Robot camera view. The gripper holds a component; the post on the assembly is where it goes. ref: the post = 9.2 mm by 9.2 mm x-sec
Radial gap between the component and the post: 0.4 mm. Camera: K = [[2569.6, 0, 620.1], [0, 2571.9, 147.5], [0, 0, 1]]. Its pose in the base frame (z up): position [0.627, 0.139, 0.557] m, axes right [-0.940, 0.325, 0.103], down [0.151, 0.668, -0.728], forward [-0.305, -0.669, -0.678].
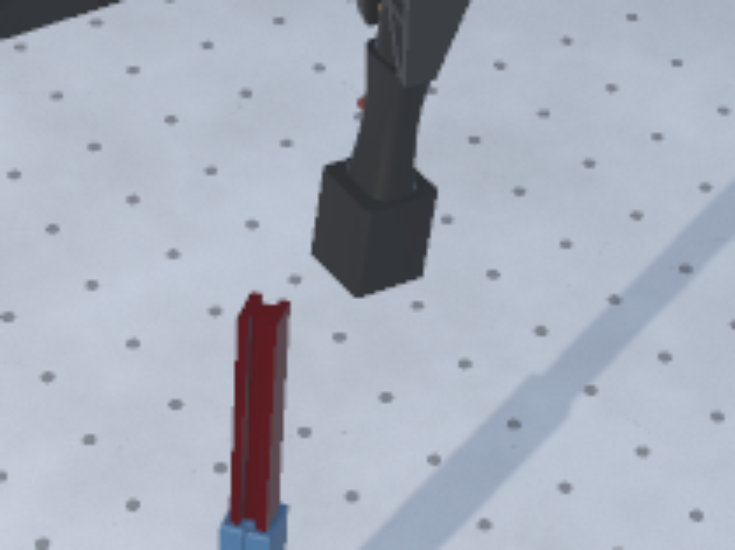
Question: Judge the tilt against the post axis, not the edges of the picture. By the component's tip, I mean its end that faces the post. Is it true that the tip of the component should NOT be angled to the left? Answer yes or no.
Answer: yes
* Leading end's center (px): [366, 265]
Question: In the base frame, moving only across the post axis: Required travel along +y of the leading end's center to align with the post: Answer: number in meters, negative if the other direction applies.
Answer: 0.0041
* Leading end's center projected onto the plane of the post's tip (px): [365, 281]
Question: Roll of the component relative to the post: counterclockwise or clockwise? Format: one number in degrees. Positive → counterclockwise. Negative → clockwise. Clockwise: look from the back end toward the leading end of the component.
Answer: -38
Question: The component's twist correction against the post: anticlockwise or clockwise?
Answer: The twist correction is anticlockwise.
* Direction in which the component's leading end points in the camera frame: [-0.18, 0.81, 0.56]
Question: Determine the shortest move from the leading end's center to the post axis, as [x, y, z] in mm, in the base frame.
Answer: [24.3, 4.1, 1.3]
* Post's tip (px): [263, 309]
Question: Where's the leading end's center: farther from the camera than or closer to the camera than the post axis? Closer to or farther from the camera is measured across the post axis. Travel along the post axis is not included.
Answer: Farther
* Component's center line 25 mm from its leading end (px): [381, 175]
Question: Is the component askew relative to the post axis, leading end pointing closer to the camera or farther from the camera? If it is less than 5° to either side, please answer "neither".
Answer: neither
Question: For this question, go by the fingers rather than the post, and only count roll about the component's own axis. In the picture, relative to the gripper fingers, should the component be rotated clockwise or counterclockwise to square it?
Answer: It should be rotated clockwise.
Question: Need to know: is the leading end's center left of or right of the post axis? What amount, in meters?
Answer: 0.0221 m right
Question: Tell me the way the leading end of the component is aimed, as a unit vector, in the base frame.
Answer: [0.13, 0.11, -0.99]
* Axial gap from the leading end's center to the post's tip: 0.0051 m
